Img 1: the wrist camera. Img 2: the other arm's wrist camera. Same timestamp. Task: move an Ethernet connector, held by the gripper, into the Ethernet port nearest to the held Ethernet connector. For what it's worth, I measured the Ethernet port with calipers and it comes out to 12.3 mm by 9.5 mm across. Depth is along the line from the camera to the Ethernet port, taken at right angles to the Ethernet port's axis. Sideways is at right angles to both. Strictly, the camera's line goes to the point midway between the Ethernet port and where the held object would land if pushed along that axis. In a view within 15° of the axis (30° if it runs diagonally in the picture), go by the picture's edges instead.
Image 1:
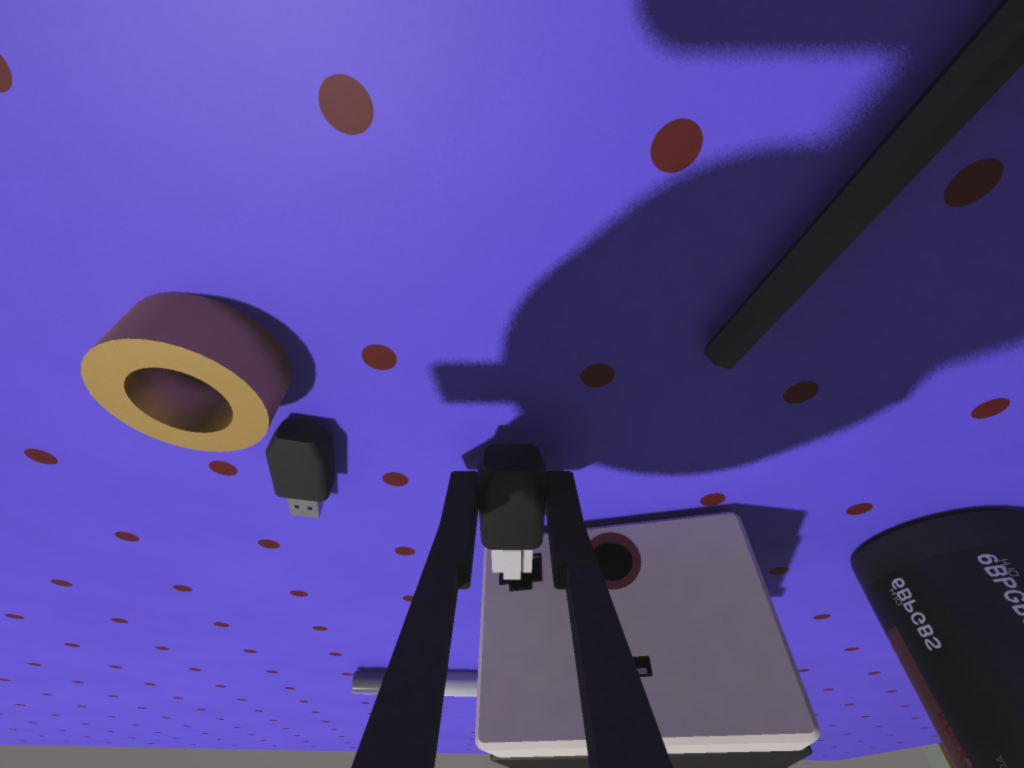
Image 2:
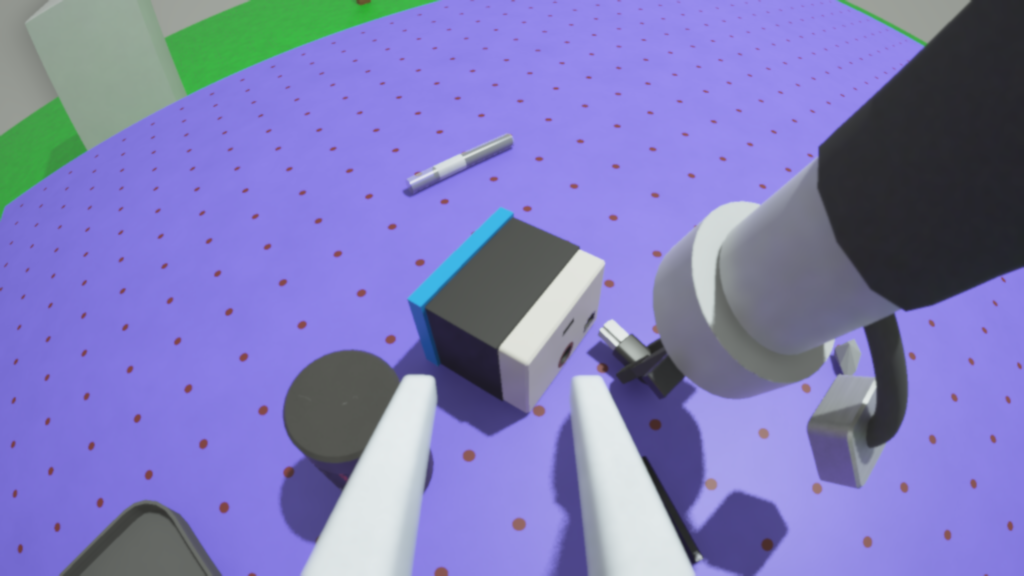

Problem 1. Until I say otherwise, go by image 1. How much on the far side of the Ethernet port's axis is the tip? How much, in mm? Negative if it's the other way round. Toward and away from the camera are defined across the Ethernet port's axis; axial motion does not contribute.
-1.9

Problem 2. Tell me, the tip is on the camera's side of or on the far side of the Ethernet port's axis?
Camera's side

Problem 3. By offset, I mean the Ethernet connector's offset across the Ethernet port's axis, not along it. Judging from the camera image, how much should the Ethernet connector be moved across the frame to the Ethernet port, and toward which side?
1.3 mm toward the right

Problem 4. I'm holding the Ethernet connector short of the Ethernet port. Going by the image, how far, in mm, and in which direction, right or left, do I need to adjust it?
1.3 mm, right

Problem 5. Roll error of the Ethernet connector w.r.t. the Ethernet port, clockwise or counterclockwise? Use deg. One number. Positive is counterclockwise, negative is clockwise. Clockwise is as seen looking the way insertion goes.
1.3

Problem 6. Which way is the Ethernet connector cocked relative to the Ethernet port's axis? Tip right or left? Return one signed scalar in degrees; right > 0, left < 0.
-16.3
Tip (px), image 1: (512, 562)
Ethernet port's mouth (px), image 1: (520, 568)
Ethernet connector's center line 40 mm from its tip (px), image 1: (512, 473)
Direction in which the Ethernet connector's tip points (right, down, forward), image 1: [0.00, 0.79, 0.61]
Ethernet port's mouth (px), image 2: (589, 321)
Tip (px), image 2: (604, 326)
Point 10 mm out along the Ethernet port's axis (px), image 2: (603, 328)
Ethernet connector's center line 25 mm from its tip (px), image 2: (633, 354)
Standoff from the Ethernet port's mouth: 10.5 mm
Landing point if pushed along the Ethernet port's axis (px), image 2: (589, 319)
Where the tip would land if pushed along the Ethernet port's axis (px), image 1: (520, 576)

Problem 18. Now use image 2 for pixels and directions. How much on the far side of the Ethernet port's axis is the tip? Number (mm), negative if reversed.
-1.8

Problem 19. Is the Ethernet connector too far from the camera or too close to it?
Too close to the camera, by 1.8 mm.

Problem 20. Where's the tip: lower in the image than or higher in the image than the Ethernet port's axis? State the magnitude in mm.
Higher, 1.4 mm

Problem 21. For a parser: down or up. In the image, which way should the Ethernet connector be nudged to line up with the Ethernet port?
down
